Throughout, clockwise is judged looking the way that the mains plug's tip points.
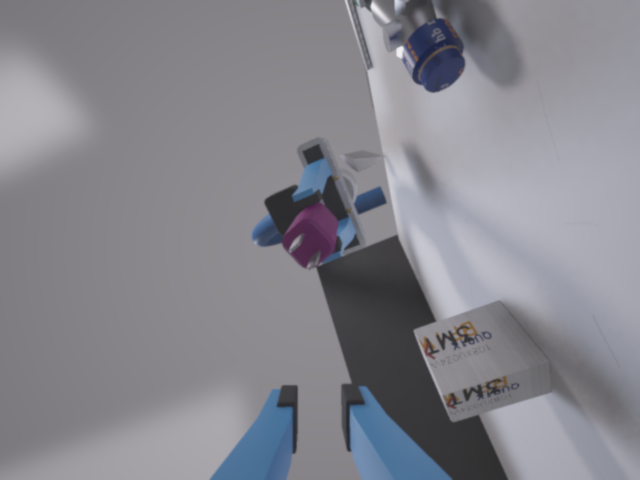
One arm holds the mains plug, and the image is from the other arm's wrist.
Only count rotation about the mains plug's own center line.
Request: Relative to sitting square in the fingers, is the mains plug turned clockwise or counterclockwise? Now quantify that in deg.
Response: clockwise, 19°
